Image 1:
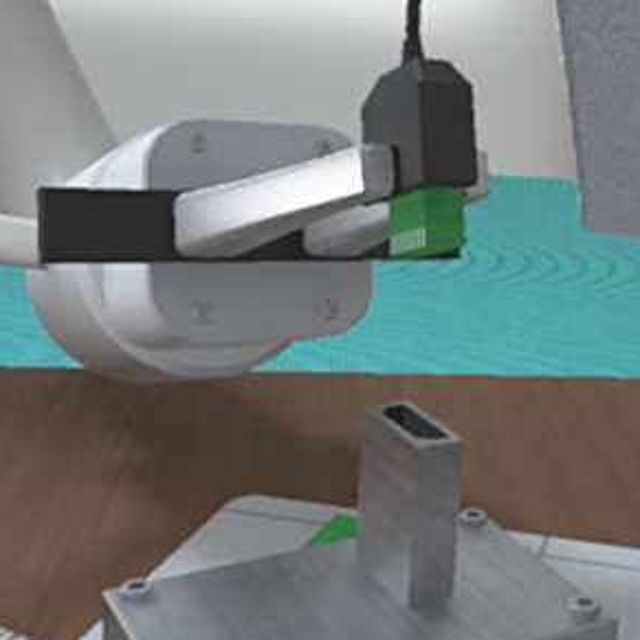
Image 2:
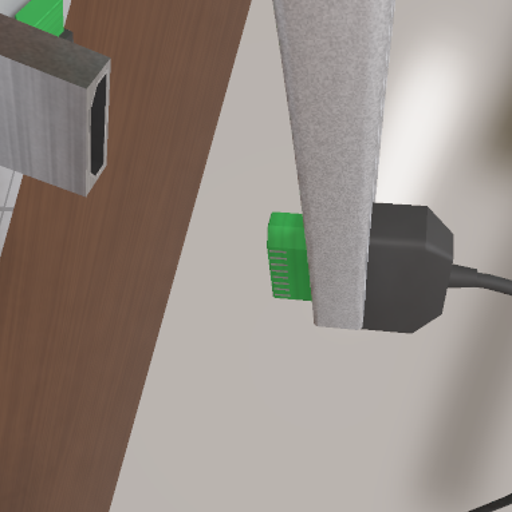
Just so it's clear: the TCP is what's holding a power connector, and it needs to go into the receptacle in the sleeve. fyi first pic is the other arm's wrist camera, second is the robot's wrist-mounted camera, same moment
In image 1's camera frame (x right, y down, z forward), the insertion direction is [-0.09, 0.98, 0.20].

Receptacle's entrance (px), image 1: (412, 422)
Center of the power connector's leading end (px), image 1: (423, 252)
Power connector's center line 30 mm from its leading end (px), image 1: (415, 107)
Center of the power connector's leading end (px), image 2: (272, 261)
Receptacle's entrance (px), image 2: (97, 131)
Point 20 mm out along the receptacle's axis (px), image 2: (194, 168)
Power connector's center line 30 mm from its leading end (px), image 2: (410, 272)
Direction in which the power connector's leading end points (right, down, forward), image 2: [-0.99, -0.09, 0.09]
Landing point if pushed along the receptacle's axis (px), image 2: (85, 192)
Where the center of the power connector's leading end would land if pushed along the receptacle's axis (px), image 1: (411, 445)

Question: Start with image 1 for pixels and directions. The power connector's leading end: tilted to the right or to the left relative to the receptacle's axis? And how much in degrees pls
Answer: Right, 7°

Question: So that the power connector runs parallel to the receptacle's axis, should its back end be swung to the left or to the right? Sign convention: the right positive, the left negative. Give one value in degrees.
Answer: 7

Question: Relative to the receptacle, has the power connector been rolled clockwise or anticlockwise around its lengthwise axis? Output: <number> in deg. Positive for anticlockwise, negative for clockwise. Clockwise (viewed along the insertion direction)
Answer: 0

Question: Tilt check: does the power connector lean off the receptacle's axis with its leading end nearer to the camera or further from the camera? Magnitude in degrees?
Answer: Nearer, 19°

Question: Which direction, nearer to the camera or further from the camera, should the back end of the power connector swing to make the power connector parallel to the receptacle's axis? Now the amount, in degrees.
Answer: Nearer, 19°

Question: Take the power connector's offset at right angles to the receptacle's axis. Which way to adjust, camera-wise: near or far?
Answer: Far.

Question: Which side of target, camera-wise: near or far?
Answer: Near.
